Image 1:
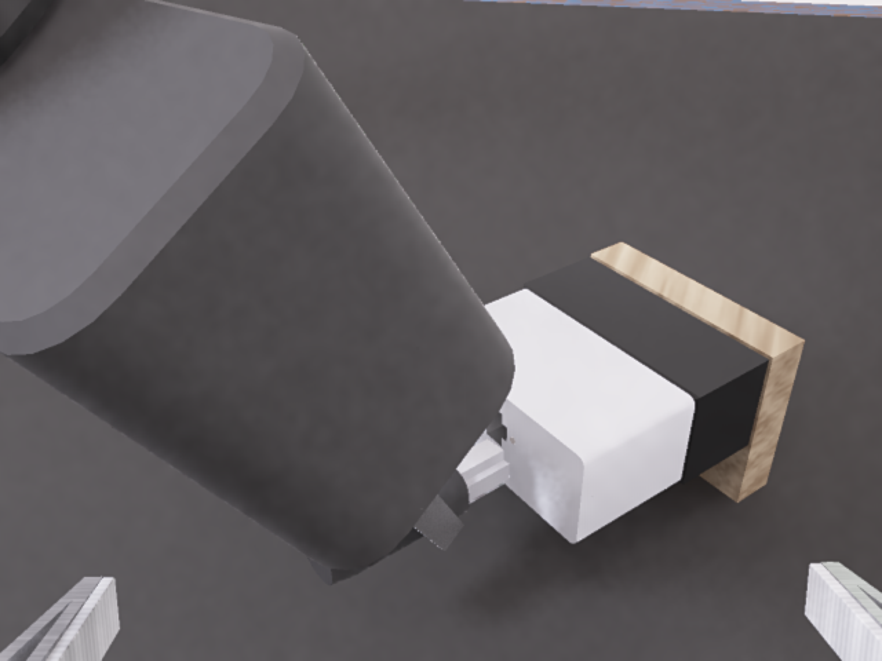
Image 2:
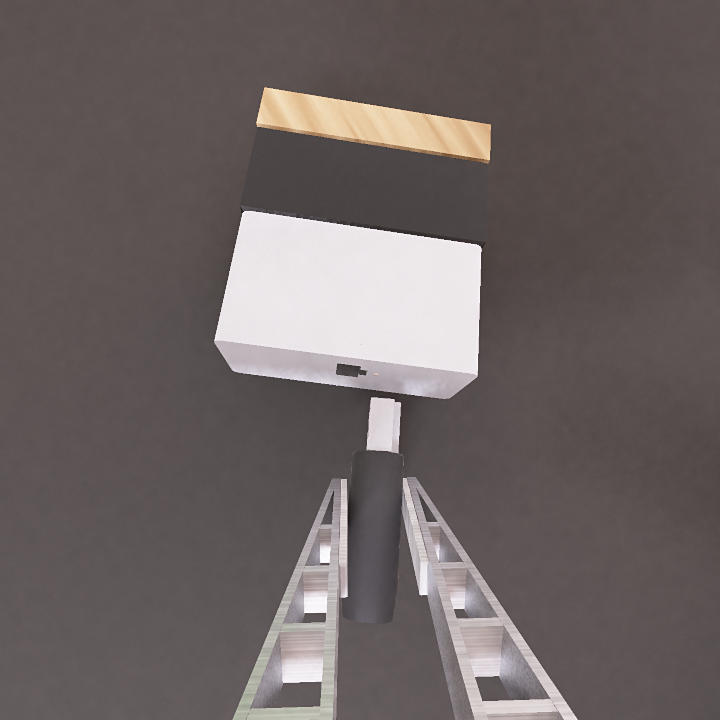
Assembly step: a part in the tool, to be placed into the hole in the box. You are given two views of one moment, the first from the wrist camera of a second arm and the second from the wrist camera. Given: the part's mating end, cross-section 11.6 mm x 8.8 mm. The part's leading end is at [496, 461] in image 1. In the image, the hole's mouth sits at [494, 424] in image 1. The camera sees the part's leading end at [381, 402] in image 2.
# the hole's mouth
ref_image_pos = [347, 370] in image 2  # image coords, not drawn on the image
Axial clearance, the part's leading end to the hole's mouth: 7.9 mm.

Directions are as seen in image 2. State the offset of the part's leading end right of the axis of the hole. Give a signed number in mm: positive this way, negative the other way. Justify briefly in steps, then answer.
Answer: Leading end at [381, 402], hole at [347, 370]
Gap along the axis ≈ 7.9 mm
Pushed straight in, it lands at [384, 376]
Its miss has a component of 36.6 px right
Scale that way ≈ 3.35 px/mm
Offset = 36.6 / 3.35 = 10.9 mm
Answer: +10.9
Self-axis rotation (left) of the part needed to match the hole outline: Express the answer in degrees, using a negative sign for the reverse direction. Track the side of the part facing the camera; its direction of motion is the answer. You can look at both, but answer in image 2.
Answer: -4
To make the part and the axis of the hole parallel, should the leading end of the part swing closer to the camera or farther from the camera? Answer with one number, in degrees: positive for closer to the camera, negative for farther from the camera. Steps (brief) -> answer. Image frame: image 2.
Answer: If it were straight, the part would be seen about 77° from end-on
It's seen about 77° from end-on
Its back end leans 77 - 77 = 0°
Answer: 0
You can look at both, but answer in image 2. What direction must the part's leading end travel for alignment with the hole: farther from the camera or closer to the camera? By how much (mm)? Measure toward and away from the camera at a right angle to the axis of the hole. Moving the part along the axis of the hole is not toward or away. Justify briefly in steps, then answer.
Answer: Image 2: leading end at [381, 402], hole at [347, 370]
Image 1: leading end at [496, 461], hole at [494, 424]
Let g be the gap along the axis, d the offset away from image 2's camera, and s the offset to the right in image 2
s ≈ 10.9 mm
In image 2 it looks 8.1 mm out along the axis: 0.96 g + 0.28 d - 0.01 s = 8.1
In image 1 it looks 9.2 mm across the axis (down is positive): 0.73 d + 0.69 s = 9.2
Solving: g = 7.9 mm, d = 2.3 mm
Answer: closer, 2.3 mm
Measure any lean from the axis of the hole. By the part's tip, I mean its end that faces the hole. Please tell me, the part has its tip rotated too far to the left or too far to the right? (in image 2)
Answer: Too far to the left.
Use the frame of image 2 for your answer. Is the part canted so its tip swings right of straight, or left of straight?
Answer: Left
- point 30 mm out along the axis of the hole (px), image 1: [406, 467]
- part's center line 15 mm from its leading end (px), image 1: [453, 484]
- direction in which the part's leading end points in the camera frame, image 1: [0.80, -0.36, 0.49]
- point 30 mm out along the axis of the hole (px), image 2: [335, 474]
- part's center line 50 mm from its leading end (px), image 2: [369, 588]
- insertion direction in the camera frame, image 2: [0.11, -0.95, 0.30]
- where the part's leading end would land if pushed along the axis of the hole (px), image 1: [519, 449]
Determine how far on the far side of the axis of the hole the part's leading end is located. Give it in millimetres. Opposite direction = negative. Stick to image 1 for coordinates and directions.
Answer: -6.1
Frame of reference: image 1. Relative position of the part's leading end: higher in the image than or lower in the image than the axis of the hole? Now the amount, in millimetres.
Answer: lower, 9.3 mm
